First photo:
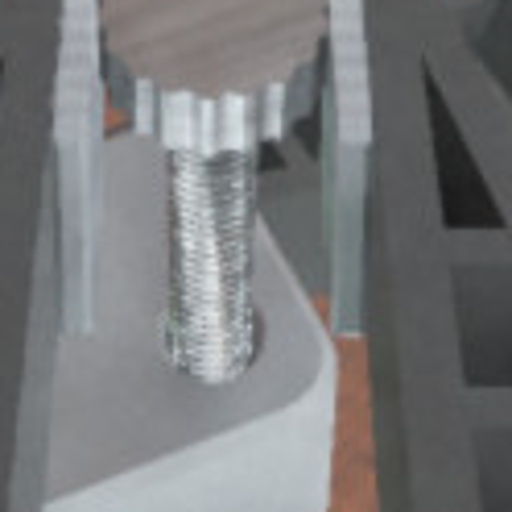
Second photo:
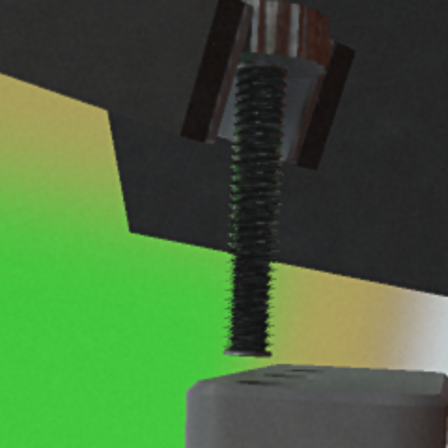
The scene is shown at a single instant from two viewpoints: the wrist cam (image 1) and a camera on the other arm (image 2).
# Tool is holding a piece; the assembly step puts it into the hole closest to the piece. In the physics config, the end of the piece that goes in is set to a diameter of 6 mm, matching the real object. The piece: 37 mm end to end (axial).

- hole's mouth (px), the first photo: [211, 332]
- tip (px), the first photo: [210, 349]
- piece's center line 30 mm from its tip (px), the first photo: [212, 81]
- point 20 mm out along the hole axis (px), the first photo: [212, 168]
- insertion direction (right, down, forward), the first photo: [0.02, 0.62, 0.78]
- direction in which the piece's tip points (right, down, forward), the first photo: [0.01, 0.63, 0.77]
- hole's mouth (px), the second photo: [270, 383]
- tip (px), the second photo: [247, 355]
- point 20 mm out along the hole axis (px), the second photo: [277, 203]
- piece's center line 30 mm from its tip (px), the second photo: [261, 82]
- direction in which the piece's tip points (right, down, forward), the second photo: [-0.06, 0.98, 0.18]
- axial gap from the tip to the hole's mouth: 3 mm
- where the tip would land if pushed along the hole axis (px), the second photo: [246, 381]
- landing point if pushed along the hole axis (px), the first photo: [210, 372]

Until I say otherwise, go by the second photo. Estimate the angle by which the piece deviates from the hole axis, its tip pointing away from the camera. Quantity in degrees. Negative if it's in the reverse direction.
+1

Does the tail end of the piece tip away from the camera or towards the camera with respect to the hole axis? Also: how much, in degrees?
towards, 1 degree

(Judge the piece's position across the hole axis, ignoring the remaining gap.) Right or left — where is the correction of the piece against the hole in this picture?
Right

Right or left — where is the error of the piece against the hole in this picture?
Left

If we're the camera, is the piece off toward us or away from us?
away from us

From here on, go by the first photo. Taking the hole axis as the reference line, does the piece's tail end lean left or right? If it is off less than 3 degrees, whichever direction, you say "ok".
ok
